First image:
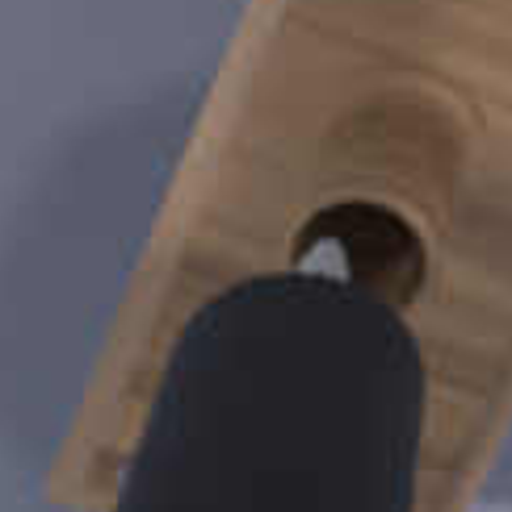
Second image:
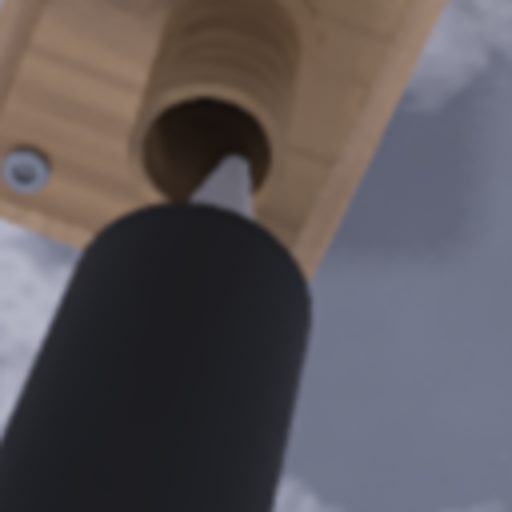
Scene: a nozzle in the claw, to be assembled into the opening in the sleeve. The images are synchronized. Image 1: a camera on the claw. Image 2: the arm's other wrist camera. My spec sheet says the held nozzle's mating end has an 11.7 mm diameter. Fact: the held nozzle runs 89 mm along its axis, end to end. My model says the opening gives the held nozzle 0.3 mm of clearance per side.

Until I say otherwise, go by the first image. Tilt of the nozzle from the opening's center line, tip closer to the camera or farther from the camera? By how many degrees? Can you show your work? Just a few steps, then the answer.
If it were straight, the nozzle would be seen about 29° from end-on
It's seen about 28° from end-on
Its tail end leans 29 - 28 = 1° closer to the camera, so its tip points farther from the camera
=> farther, 1 degree
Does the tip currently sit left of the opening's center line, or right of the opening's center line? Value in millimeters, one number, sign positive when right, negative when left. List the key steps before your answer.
Tip at (328, 250), opening at (358, 261)
Gap along the axis ≈ 0.2 mm
Pushed straight in, it lands at (328, 249)
Its miss has a component of 32.2 px left
Scale that way ≈ 11.22 px/mm
Offset = 32.2 / 11.22 = 2.9 mm
=> -2.9
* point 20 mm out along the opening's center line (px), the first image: (320, 379)
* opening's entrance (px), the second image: (206, 154)
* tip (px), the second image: (235, 167)
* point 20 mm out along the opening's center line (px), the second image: (179, 272)
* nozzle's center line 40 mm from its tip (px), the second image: (149, 439)
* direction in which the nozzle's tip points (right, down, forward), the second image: [0.02, -0.33, 0.94]
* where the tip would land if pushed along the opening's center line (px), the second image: (235, 166)
